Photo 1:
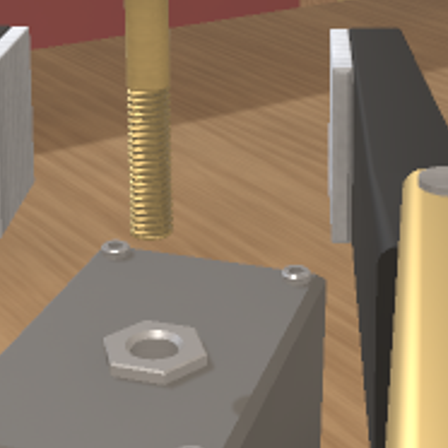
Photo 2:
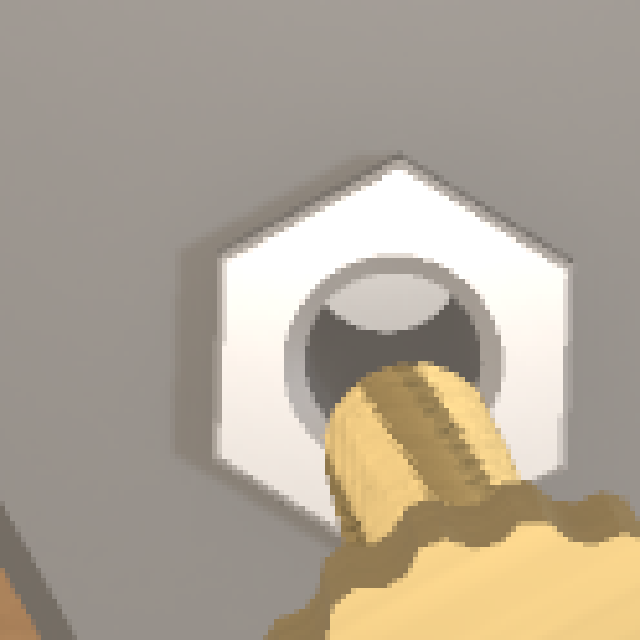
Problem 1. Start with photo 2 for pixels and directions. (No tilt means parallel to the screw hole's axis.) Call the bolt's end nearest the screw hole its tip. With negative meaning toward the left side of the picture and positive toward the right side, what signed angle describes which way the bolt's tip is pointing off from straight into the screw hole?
-4°

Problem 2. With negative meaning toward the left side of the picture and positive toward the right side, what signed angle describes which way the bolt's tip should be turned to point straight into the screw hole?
+4°

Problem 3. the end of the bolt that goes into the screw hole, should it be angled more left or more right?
right
